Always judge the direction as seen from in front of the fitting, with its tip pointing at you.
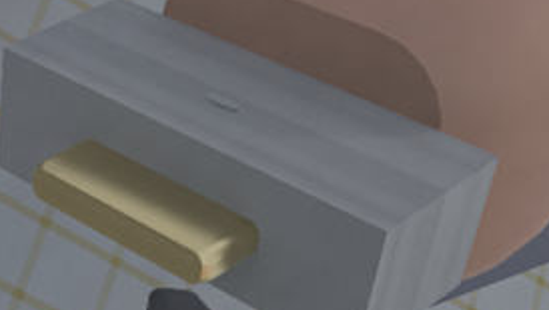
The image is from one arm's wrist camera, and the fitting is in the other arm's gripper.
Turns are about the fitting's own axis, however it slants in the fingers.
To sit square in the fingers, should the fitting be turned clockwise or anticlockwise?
anticlockwise
